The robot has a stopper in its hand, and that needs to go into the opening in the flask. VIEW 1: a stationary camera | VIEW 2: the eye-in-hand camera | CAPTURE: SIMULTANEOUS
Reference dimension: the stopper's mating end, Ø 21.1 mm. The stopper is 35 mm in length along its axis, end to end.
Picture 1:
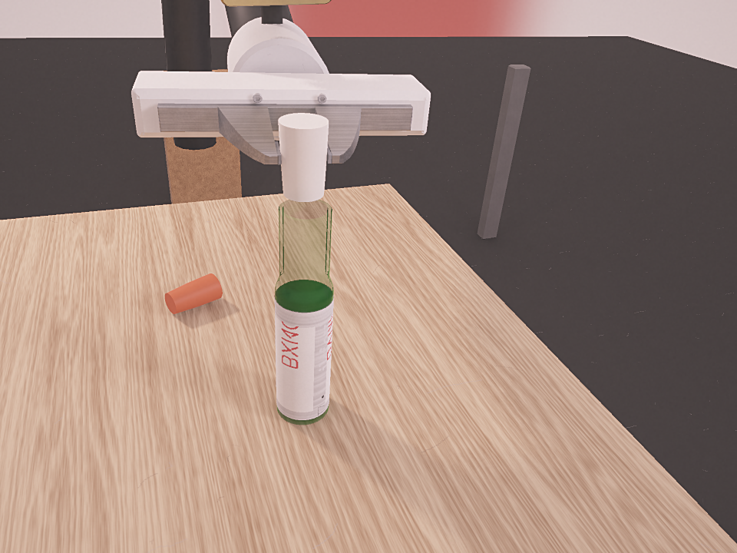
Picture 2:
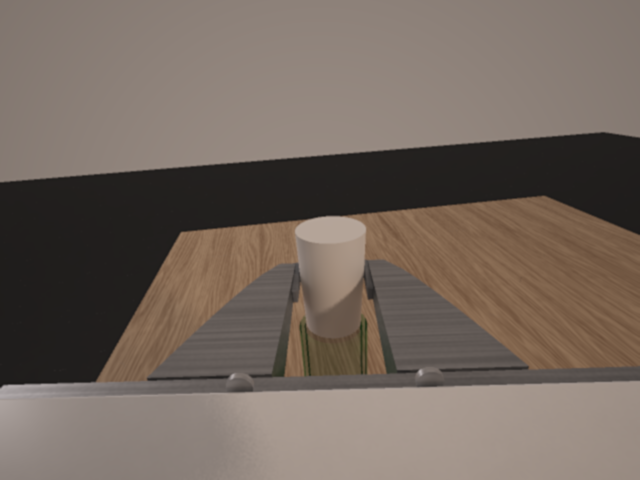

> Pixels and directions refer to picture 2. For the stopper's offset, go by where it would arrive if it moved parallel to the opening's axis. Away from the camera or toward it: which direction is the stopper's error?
Toward the camera.
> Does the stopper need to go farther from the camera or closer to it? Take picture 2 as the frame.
Farther from the camera, by 5.3 mm.
